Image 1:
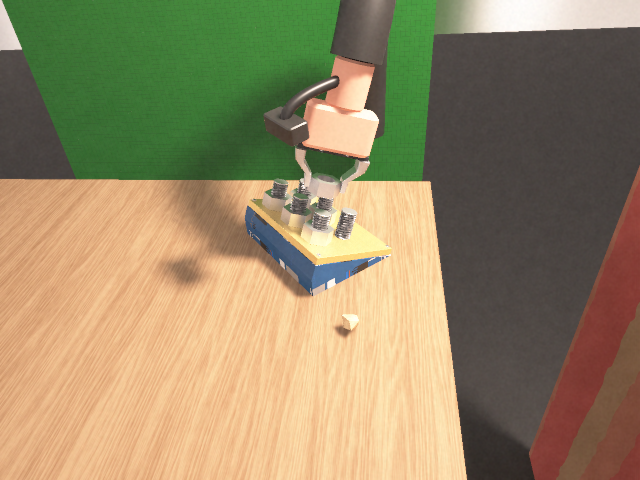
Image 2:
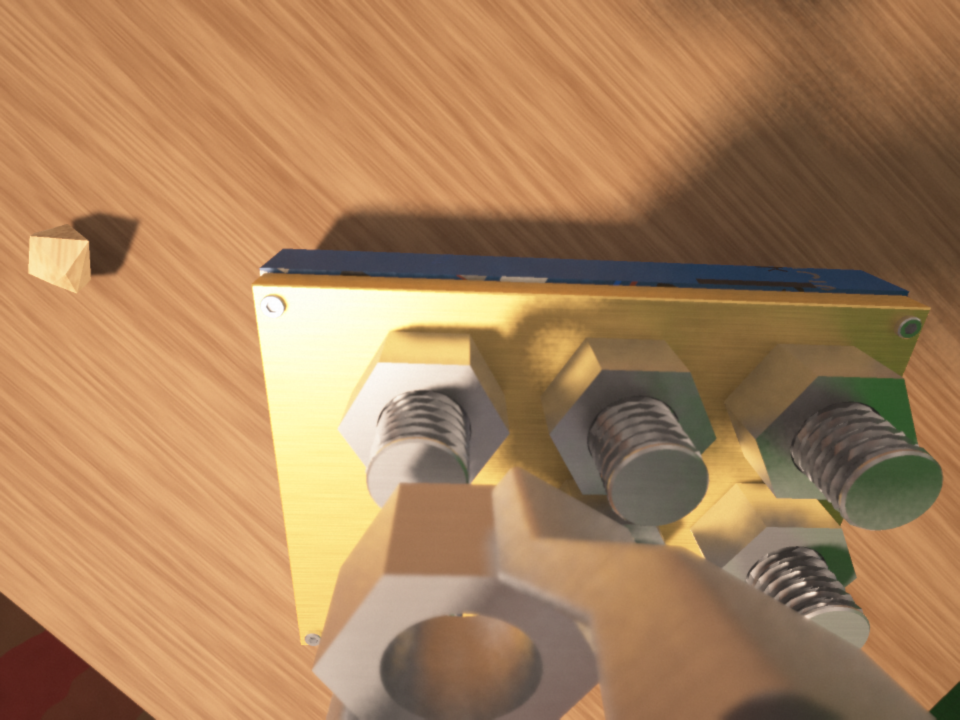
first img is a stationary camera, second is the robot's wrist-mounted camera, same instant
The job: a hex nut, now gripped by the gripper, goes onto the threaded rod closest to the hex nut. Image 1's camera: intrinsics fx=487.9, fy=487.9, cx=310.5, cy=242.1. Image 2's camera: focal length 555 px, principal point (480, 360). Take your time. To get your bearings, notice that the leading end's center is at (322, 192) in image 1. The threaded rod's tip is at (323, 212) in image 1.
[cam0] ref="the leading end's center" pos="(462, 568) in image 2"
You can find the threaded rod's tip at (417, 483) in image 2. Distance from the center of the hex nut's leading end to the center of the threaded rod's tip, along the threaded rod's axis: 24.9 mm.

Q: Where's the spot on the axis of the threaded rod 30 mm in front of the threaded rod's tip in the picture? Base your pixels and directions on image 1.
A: (328, 192)
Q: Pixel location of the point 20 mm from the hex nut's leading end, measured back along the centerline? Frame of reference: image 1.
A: (326, 179)
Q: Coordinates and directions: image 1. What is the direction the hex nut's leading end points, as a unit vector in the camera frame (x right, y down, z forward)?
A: [-0.22, 0.87, 0.43]
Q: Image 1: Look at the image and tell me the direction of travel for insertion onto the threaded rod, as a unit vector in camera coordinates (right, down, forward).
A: [-0.23, 0.88, 0.42]
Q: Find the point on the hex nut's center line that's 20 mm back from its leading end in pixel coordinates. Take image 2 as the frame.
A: (461, 669)
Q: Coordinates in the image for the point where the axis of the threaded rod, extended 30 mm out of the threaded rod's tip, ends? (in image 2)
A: (403, 592)
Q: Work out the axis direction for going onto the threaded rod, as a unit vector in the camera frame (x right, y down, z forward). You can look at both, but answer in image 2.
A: [-0.02, -0.43, 0.90]
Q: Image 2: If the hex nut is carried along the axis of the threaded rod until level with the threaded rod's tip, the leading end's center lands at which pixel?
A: (463, 483)
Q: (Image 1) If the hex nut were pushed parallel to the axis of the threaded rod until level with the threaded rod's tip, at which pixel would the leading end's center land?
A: (318, 209)
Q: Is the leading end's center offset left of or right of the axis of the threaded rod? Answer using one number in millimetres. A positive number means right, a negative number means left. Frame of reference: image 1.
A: -7.2
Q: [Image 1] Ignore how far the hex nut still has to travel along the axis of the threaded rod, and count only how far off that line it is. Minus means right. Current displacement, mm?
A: 7.2 mm
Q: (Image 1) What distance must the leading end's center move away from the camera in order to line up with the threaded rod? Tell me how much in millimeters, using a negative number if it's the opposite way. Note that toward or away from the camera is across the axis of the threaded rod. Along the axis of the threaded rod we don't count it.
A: -7.4
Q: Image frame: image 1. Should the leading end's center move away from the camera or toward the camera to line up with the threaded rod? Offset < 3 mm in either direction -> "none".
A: Toward
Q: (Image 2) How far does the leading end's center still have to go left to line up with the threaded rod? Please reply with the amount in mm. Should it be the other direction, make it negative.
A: +10.2
